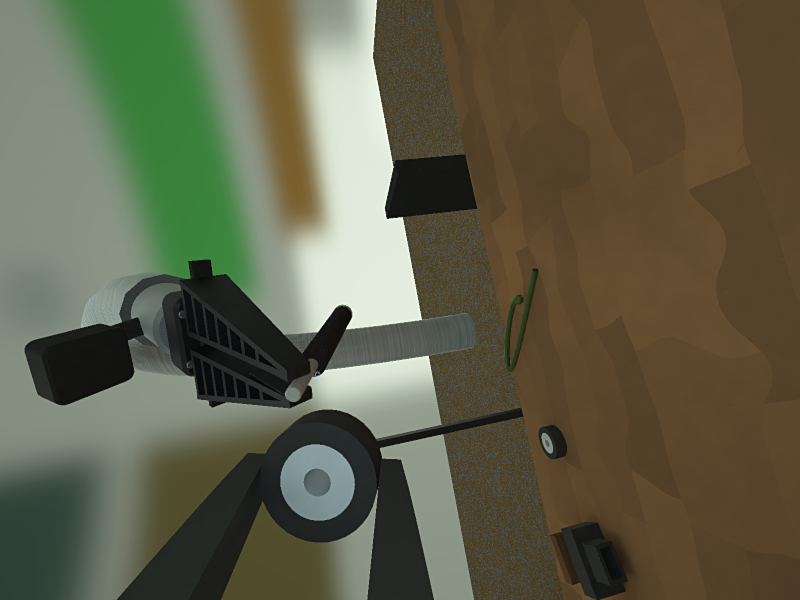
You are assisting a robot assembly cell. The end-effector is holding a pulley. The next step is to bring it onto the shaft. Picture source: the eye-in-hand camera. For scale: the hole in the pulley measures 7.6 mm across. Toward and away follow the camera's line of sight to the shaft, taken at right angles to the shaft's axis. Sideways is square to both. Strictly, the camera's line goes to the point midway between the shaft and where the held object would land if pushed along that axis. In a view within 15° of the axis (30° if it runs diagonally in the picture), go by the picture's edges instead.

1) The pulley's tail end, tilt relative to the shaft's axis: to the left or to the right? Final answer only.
Left
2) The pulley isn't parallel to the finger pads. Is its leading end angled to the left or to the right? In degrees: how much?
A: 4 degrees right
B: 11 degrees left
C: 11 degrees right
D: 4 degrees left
A
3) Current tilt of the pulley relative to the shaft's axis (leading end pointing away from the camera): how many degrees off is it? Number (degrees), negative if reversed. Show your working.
Leading end at [329, 461]
10 mm back along its center line: [319, 478]
If it were straight, that would be at [322, 486]
The difference has a component of 5.7 px nearer to the camera
At about 3.05 px/mm, that's 5.7 / 3.05 = 1.9 mm
Its tail end leans asin(1.9 / 10) = 11° that way, so its leading end points further from the camera
Answer: 11
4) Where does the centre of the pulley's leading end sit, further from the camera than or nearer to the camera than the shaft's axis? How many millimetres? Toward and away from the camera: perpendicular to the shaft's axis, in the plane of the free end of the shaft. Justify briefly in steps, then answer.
Leading end at [329, 461], shaft at [292, 395]
Gap along the axis ≈ 49.1 mm
Pushed straight on, it lands at [353, 386]
Its miss has a component of 32.5 px nearer to the camera
Scale that way ≈ 2.04 px/mm
Offset = 32.5 / 2.04 = 15.9 mm
Answer: 15.9 mm nearer
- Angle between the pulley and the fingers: 20 degrees
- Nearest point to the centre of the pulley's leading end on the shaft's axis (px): [243, 474]
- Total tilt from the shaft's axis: 14 degrees
